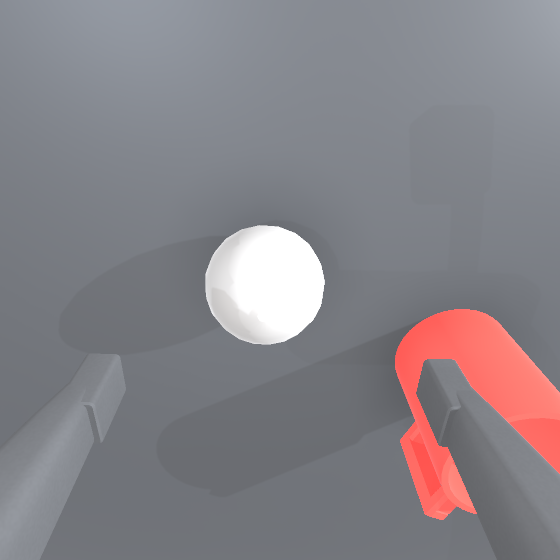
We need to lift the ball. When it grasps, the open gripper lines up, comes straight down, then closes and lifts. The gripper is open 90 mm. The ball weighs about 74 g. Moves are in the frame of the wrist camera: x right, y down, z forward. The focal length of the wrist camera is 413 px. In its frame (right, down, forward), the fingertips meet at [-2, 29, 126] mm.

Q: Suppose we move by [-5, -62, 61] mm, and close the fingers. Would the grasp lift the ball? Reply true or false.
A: false

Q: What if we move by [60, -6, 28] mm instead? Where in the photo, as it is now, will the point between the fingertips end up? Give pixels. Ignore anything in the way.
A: [435, 342]

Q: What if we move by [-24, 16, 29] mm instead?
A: [210, 400]

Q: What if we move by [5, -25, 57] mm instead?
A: [286, 288]

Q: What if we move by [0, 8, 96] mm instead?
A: [275, 349]

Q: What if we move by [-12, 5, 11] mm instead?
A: [238, 383]

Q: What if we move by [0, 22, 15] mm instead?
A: [273, 428]

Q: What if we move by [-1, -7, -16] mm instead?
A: [267, 362]

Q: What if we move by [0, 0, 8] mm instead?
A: [273, 369]
